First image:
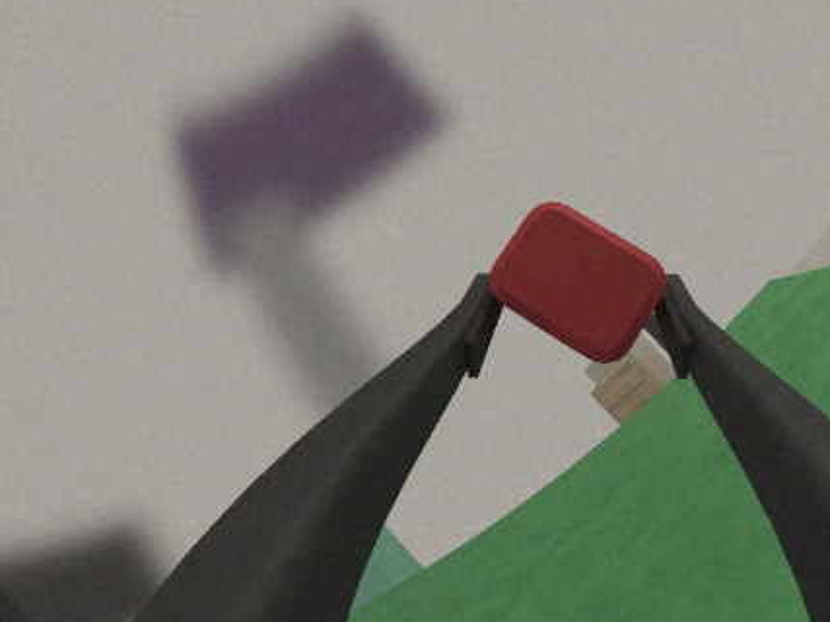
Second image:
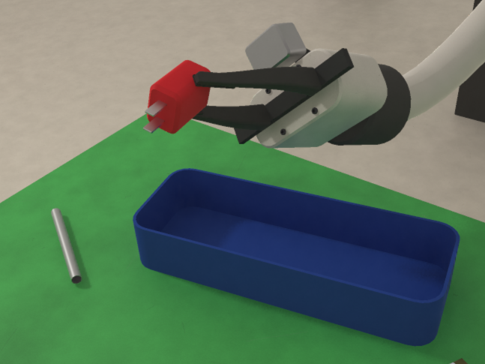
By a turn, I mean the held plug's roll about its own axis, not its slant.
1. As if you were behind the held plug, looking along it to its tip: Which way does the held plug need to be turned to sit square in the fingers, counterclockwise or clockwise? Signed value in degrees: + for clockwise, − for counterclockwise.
-32
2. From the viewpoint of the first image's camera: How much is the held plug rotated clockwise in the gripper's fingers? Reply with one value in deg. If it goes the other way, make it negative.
32
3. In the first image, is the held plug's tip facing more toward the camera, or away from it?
away
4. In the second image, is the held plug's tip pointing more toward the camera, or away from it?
toward
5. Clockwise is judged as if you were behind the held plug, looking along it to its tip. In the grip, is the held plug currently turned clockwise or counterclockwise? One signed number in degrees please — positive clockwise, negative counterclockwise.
32
